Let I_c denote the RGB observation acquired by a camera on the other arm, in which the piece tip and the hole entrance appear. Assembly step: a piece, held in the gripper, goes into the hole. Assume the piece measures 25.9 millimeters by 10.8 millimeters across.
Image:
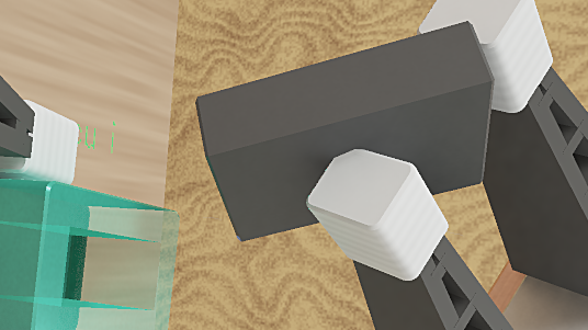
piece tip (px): [217, 174]
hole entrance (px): [115, 271]
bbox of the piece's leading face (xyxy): [195, 102, 237, 238]
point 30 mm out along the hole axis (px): [296, 291]
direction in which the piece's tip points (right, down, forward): [-0.95, 0.23, 0.20]
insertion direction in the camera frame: [-0.85, -0.09, 0.52]
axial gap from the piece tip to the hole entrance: 12.4 mm
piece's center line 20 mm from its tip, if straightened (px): [342, 179]
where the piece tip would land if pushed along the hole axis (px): [149, 172]
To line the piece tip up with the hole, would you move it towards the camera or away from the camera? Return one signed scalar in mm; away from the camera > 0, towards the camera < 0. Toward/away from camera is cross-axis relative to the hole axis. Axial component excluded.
-8.2
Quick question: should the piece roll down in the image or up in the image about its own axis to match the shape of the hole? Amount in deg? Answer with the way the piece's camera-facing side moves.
22 degrees down
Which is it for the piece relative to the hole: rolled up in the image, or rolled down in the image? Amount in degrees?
22 degrees up
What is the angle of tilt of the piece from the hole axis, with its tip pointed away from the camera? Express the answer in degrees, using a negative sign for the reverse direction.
-20
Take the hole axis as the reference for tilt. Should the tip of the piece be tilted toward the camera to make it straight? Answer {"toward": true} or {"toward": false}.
{"toward": false}
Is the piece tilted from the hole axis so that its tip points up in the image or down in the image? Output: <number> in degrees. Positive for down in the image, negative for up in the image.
18
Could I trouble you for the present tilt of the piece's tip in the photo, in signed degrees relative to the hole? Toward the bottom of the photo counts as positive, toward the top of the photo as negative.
+18°
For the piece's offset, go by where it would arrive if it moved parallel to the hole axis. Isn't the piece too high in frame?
Yes
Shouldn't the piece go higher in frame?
No
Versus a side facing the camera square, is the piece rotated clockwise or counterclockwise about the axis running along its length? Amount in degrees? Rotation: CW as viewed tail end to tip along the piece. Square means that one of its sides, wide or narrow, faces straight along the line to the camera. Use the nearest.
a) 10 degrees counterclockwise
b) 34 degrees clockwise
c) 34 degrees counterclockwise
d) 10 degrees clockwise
b
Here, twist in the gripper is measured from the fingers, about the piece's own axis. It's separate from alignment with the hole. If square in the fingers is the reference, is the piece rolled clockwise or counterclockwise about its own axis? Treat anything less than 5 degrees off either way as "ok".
clockwise
